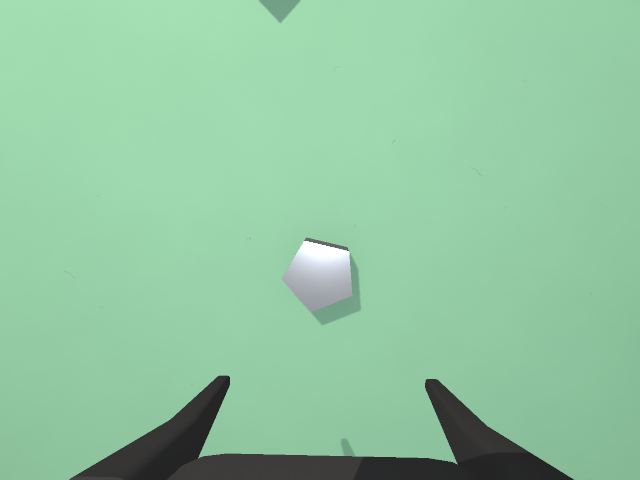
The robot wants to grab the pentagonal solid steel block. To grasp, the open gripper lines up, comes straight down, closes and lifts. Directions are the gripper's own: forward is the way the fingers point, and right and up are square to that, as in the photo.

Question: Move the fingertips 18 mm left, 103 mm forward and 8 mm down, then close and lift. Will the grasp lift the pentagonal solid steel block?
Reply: No.
